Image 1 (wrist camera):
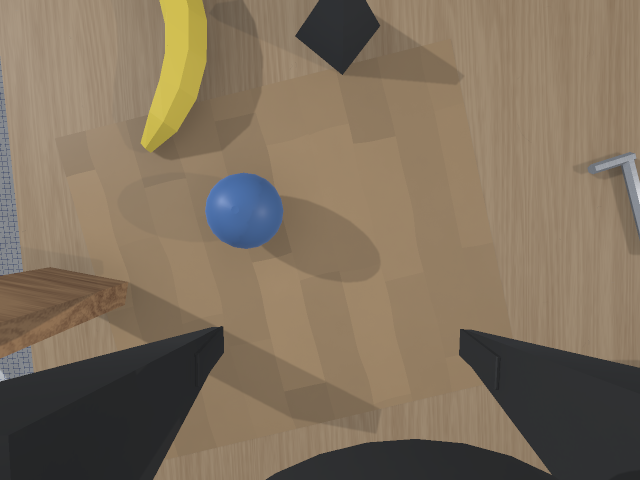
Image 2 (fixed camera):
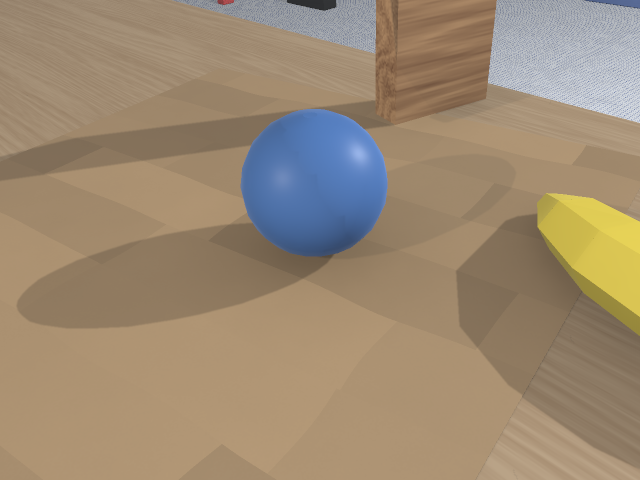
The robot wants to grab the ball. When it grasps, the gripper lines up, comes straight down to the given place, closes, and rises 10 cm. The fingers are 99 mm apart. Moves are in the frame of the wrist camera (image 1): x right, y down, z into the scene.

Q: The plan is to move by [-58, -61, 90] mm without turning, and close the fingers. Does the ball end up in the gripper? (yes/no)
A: yes
